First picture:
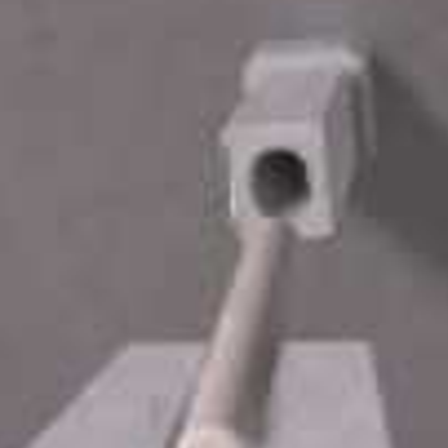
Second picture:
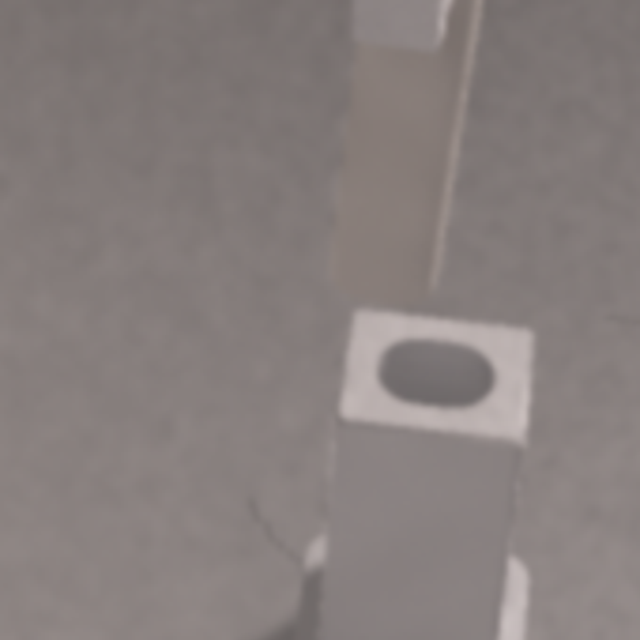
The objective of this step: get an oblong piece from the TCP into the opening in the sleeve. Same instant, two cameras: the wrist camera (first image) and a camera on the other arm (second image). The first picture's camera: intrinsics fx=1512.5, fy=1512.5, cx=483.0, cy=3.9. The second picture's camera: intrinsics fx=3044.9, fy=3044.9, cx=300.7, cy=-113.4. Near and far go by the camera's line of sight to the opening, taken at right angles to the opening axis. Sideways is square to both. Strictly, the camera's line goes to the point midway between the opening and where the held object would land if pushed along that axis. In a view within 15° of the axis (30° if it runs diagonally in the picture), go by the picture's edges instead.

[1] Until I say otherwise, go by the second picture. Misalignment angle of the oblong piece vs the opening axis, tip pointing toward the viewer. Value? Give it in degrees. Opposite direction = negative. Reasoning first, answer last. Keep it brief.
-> If it were straight, the oblong piece would be seen about 45° from end-on
It's seen about 42° from end-on
Its tail end leans 45 - 42 = 3° toward the viewer, so its tip points away from the viewer
=> -3
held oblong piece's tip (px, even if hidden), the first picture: (275, 250)
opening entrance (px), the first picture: (280, 184)
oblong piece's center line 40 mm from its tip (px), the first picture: (233, 402)
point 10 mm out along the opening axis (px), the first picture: (268, 213)
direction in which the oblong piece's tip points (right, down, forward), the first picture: [-0.05, -0.14, 0.99]
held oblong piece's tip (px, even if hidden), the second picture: (381, 278)
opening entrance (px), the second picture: (435, 373)
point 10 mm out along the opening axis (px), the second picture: (445, 275)
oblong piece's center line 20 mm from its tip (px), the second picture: (410, 77)
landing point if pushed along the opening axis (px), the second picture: (374, 367)
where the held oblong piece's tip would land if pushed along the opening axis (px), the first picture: (286, 222)
